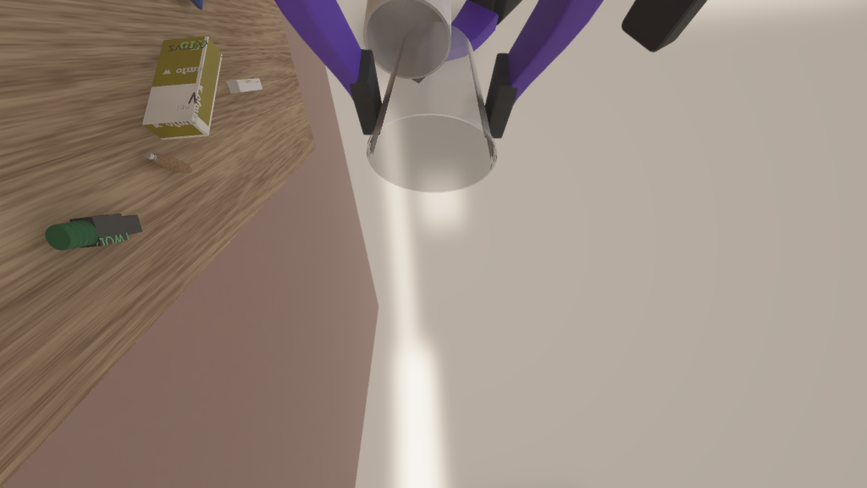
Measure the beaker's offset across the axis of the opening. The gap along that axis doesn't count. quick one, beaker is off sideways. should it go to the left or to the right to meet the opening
to the left
